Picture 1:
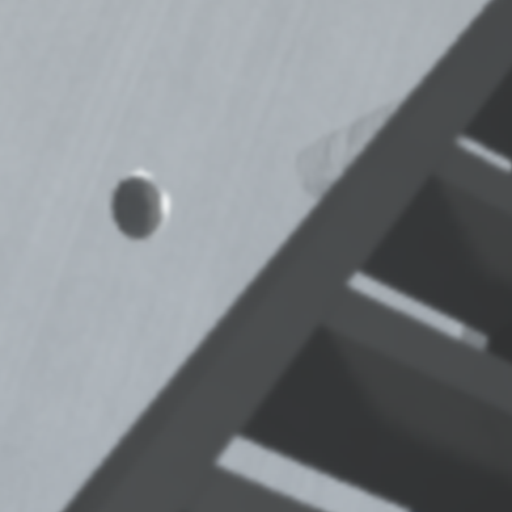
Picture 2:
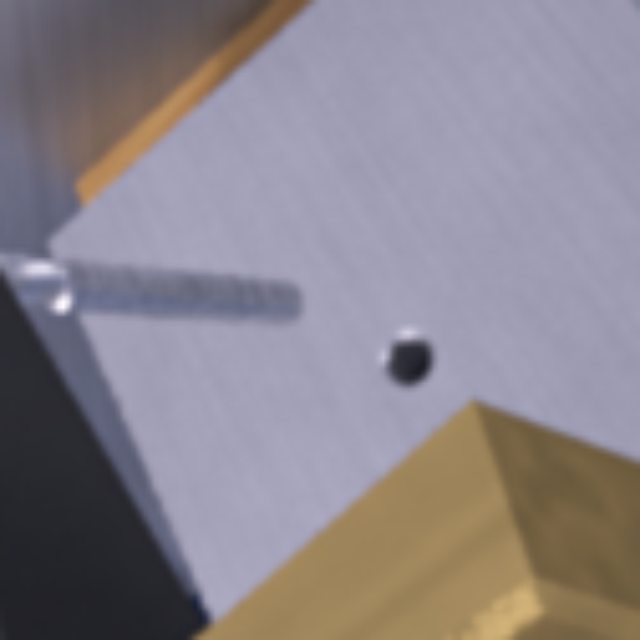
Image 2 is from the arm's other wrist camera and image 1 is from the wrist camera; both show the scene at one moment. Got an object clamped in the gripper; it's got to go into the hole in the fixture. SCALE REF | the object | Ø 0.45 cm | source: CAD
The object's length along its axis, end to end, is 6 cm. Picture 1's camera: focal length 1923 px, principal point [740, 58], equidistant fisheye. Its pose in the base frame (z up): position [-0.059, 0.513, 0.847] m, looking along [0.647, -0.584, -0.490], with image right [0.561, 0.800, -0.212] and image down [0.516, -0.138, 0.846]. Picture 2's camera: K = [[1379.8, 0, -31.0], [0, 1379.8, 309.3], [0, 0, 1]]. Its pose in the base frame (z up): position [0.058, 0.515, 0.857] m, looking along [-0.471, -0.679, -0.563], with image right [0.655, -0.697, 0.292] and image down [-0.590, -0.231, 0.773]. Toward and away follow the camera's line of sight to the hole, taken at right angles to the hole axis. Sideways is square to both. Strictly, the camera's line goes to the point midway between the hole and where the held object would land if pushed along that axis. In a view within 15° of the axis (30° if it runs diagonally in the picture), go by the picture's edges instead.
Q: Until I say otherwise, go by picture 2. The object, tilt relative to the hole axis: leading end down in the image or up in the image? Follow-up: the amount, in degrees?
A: 13° up
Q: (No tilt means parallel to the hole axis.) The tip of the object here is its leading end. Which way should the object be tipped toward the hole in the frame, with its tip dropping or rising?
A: dropping
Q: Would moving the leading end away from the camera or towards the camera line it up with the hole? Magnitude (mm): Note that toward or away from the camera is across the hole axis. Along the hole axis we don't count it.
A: 0.7 mm towards
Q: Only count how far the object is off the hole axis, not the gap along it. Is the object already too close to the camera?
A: No
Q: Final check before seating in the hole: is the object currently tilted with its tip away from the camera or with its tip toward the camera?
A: It is tilted with its tip 8° toward the camera.
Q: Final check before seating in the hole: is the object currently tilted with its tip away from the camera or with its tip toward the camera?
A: It is tilted with its tip 8° toward the camera.
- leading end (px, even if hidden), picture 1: [320, 172]
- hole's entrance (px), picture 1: [140, 206]
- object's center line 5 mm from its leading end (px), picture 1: [351, 157]
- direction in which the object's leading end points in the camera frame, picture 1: [-0.62, 0.26, 0.74]
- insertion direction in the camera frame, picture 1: [-0.80, 0.14, 0.58]
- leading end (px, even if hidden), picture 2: [288, 304]
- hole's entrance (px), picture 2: [407, 359]
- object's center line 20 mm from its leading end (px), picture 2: [120, 290]
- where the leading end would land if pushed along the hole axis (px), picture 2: [404, 354]
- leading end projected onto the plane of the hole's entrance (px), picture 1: [143, 198]
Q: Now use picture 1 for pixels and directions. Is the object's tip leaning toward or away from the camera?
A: It's leaning away from the camera.
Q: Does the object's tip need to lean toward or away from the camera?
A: It needs to lean toward the camera.
